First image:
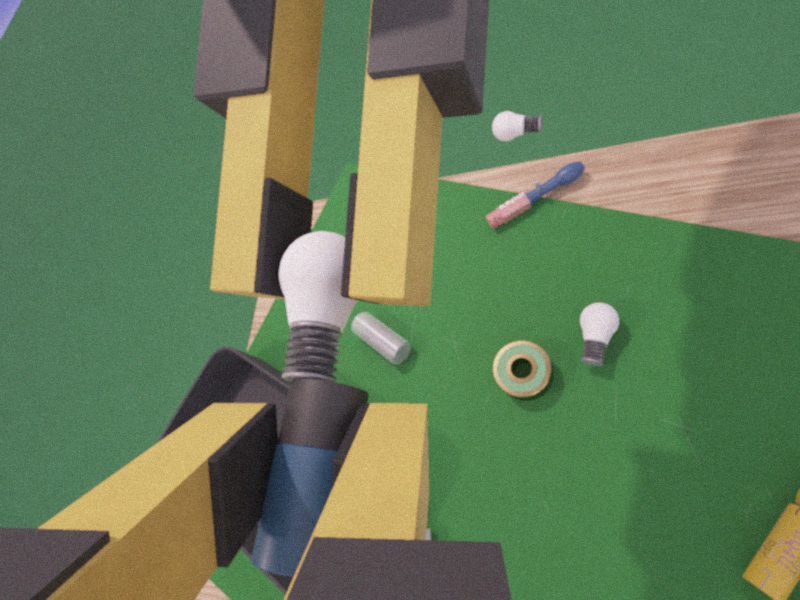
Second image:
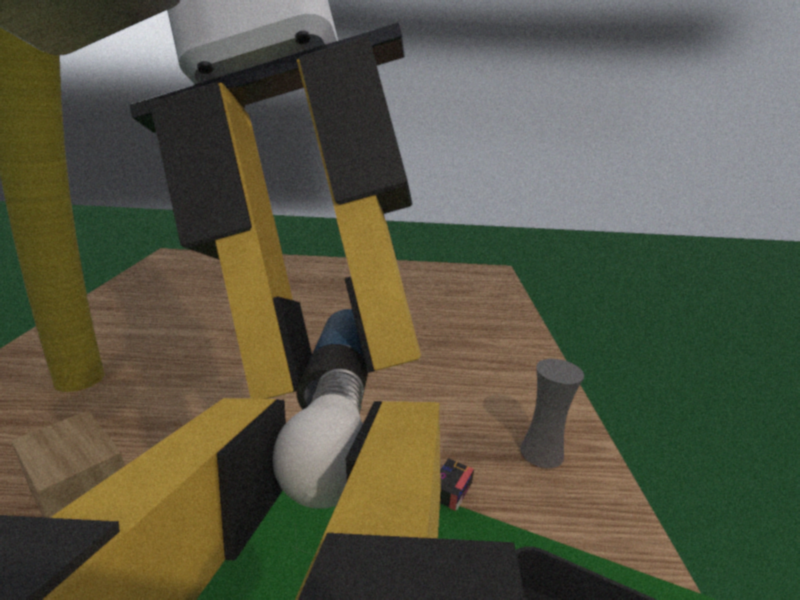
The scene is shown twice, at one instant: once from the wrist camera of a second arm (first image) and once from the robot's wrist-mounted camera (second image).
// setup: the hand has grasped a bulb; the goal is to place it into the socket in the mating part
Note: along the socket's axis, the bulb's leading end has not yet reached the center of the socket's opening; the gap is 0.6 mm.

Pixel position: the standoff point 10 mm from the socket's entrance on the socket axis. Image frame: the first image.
(337, 350)
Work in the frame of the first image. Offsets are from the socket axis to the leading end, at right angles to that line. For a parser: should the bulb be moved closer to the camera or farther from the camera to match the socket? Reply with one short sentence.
It should be moved farther from the camera.
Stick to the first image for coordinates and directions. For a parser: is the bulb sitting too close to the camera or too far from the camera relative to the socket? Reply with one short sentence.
It is too close to the camera.
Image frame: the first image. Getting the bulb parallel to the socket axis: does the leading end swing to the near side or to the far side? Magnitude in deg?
near side, 1°
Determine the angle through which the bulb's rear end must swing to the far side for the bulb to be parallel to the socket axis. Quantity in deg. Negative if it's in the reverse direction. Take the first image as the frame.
1
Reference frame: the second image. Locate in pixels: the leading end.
(340, 387)
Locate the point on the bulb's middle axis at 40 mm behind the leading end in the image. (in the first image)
(328, 239)
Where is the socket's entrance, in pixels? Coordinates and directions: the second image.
(329, 397)
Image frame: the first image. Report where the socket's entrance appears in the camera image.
(330, 388)
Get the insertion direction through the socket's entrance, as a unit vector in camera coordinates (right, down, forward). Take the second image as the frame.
[0.07, -0.43, 0.90]
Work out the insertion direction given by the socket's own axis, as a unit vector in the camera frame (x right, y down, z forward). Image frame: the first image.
[-0.14, 0.92, -0.36]
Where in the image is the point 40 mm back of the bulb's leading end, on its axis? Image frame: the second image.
(314, 489)
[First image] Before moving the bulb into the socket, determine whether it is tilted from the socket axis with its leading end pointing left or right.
right
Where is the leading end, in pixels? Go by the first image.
(308, 381)
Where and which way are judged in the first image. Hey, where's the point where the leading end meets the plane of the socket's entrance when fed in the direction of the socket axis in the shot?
(308, 383)
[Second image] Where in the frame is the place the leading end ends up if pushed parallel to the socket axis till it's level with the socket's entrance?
(341, 386)
